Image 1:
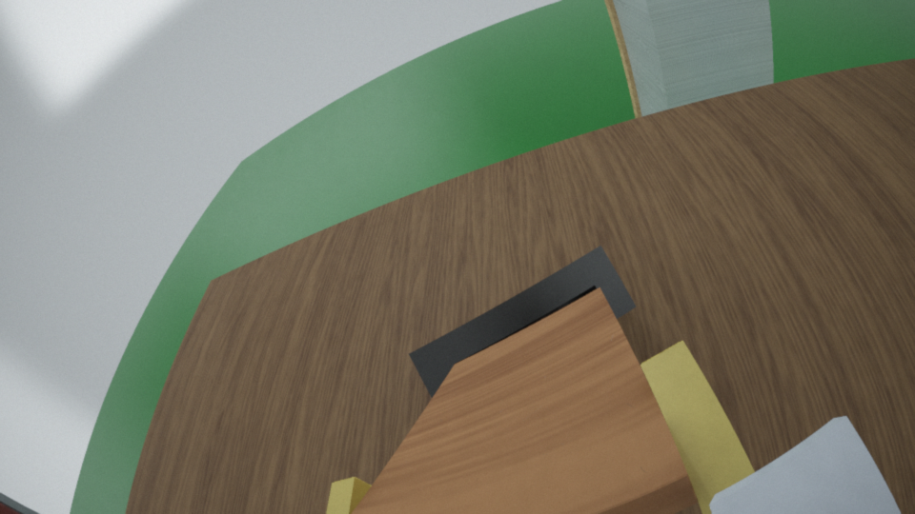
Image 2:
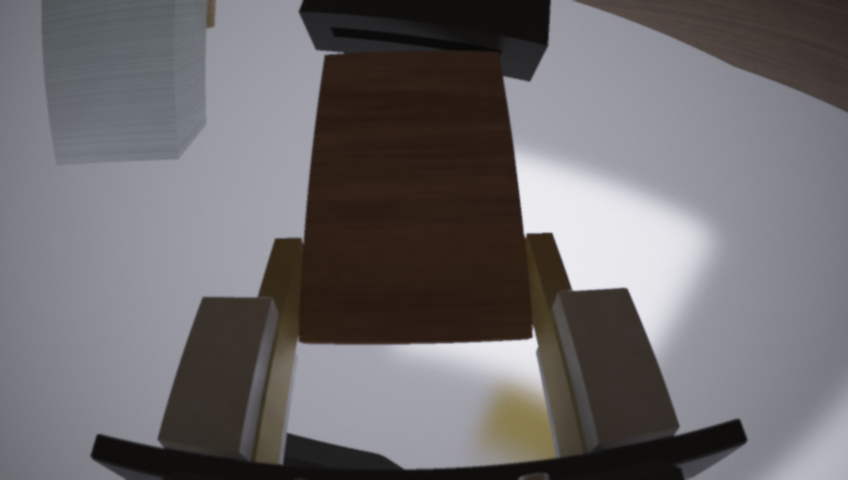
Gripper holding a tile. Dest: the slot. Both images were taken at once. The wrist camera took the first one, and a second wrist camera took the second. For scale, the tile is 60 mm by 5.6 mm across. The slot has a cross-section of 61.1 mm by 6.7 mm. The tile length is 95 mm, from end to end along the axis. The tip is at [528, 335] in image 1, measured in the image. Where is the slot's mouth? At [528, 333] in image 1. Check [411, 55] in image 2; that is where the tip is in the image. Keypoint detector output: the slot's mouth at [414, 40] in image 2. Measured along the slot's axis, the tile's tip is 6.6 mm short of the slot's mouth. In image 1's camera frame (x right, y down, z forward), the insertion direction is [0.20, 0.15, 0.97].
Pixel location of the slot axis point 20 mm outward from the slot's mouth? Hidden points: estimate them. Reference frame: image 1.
[528, 336]
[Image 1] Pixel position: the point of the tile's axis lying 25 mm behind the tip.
[522, 363]
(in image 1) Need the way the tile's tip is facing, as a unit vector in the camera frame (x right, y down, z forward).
[0.26, -0.14, 0.96]
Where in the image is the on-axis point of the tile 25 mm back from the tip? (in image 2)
[412, 112]
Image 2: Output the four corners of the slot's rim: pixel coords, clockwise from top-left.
[330, 26], [502, 50], [499, 59], [333, 36]
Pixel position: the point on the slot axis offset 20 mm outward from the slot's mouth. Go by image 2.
[403, 89]
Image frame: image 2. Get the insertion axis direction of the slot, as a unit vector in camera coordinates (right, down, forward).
[0.18, -0.98, 0.09]
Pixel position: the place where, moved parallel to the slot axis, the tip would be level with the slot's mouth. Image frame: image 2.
[415, 40]
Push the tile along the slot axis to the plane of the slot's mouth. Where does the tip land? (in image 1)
[528, 334]
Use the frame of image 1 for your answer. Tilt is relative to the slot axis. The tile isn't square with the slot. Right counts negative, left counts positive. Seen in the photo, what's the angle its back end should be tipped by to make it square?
-4°
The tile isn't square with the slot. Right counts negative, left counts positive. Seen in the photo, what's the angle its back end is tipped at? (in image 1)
4°
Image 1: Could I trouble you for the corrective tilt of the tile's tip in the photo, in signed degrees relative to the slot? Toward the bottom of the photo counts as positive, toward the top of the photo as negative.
+17°
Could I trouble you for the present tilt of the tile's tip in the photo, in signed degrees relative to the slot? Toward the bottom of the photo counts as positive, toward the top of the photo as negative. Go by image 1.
-17°
